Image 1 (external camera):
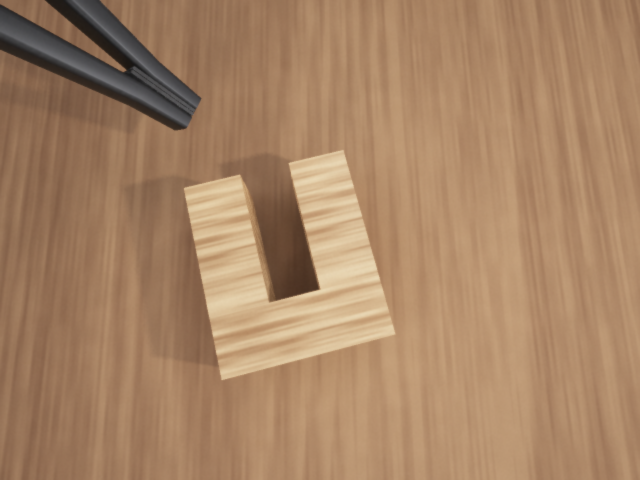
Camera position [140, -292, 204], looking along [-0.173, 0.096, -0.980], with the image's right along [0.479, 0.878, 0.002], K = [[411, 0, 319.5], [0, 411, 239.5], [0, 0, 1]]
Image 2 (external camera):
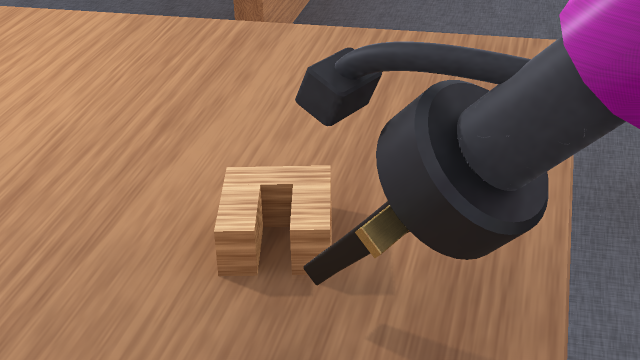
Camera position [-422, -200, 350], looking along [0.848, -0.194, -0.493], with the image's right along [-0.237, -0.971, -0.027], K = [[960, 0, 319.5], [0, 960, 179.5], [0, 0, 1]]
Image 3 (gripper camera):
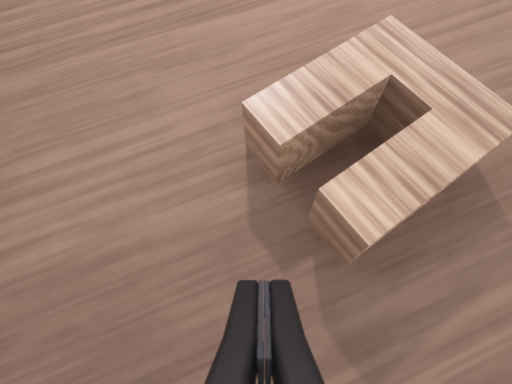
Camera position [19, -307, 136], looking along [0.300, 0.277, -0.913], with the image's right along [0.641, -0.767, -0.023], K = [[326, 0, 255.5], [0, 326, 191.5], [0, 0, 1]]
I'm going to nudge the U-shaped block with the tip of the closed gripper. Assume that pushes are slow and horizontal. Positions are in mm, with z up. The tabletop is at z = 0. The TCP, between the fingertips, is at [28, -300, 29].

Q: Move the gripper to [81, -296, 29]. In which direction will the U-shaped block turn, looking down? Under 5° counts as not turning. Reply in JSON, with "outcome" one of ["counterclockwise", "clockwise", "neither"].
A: {"outcome": "neither"}
